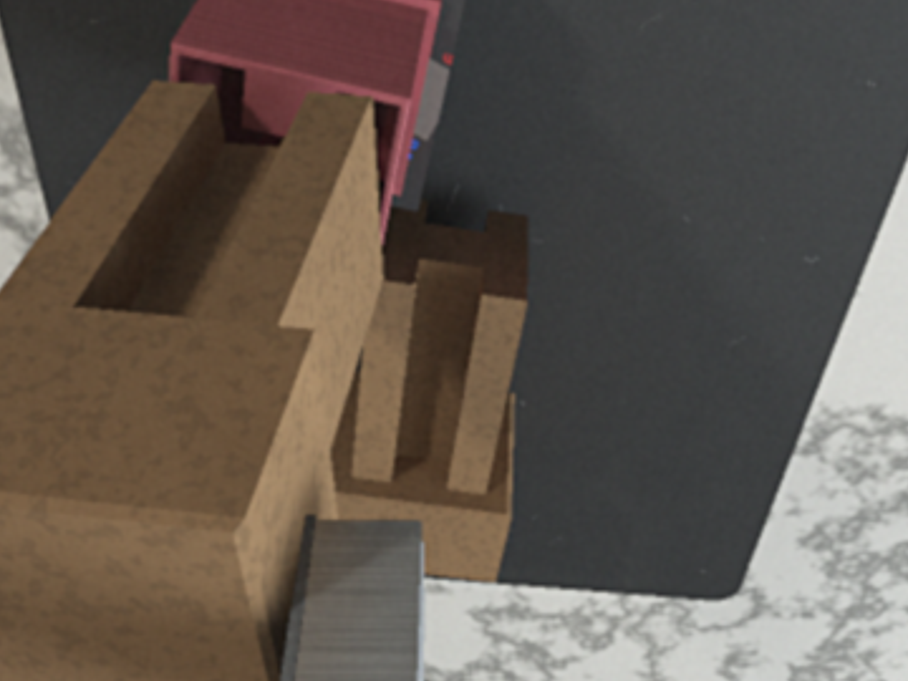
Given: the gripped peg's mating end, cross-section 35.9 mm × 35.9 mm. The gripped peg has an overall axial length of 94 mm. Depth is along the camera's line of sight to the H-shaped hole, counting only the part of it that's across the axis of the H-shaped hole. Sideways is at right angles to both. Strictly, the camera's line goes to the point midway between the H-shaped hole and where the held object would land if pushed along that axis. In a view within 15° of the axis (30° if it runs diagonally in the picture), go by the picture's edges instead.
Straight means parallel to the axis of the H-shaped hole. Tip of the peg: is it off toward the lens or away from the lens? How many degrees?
Toward the lens, 3°
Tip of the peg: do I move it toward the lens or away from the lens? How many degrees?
Away from the lens, 3°
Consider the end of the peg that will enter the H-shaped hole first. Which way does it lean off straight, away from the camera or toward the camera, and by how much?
Toward the camera, 3°
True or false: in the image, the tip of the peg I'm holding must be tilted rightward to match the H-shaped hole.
False
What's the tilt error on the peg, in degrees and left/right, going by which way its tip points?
4° right
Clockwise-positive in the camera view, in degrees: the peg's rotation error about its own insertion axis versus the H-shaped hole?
-12°
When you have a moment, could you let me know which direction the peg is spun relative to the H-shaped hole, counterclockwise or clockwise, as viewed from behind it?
Counterclockwise
